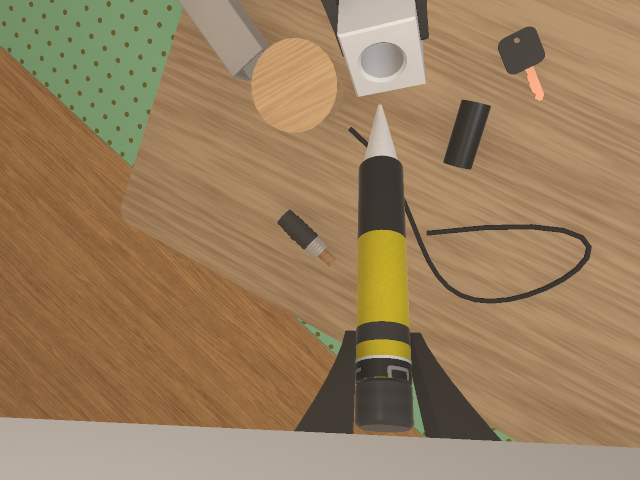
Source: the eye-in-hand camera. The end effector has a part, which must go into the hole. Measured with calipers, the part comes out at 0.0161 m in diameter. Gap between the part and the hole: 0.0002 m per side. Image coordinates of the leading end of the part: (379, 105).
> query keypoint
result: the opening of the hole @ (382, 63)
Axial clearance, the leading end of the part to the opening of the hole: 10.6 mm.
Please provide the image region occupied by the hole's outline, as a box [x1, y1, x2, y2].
[360, 45, 403, 79]

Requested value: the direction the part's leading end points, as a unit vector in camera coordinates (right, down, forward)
[0.05, -0.87, 0.49]

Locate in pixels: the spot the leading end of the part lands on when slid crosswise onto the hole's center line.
(382, 82)

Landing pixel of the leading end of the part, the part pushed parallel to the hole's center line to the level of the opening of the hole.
(379, 86)

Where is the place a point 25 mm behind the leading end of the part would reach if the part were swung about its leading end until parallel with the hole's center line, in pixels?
(380, 154)

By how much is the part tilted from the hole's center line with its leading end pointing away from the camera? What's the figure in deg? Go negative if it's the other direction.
0.0

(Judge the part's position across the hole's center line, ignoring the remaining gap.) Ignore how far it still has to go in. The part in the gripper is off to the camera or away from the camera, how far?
Away from the camera, 12 mm.

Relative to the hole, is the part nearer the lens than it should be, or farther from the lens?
Farther

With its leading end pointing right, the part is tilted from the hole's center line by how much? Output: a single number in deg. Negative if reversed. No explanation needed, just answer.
0.0
